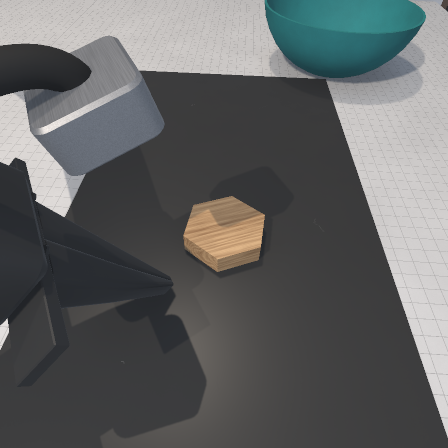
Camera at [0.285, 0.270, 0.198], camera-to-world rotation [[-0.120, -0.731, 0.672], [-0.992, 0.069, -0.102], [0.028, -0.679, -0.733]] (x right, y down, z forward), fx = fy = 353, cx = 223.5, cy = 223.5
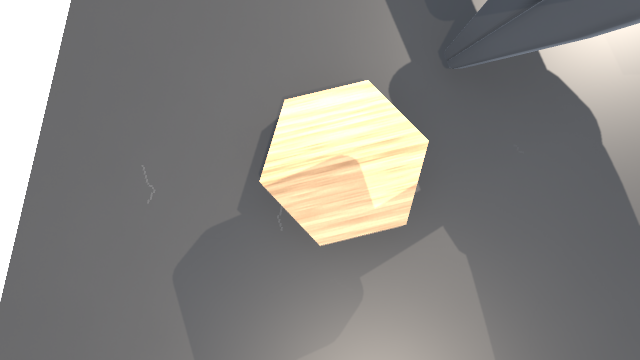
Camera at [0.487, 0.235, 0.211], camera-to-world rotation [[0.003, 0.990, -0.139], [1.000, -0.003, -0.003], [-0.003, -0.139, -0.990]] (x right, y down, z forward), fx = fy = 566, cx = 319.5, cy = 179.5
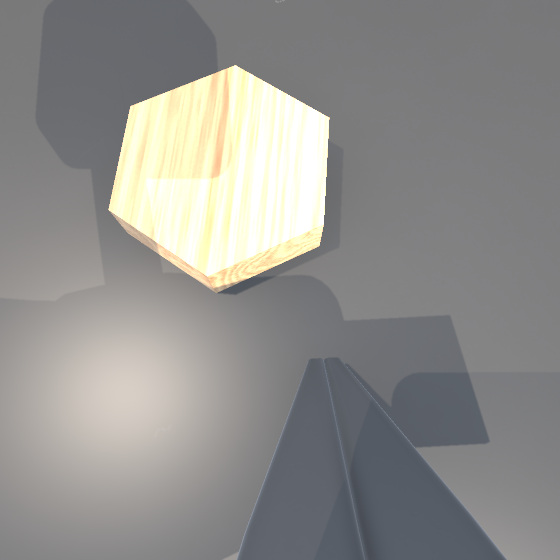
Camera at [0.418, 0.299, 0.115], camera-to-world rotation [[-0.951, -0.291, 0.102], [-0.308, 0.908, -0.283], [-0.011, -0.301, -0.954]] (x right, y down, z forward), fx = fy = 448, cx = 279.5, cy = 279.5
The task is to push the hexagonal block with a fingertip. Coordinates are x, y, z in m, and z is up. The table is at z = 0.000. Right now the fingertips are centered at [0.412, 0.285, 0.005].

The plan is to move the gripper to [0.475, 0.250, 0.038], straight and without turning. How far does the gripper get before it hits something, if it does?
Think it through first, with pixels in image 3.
Path of the gripper's tip: [323, 371] to [95, 98]
Height above the table: 0.005 m to 0.038 m
Nothing is in the way.
Answer: All the way

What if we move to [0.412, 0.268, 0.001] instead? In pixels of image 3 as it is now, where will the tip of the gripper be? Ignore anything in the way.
[340, 310]
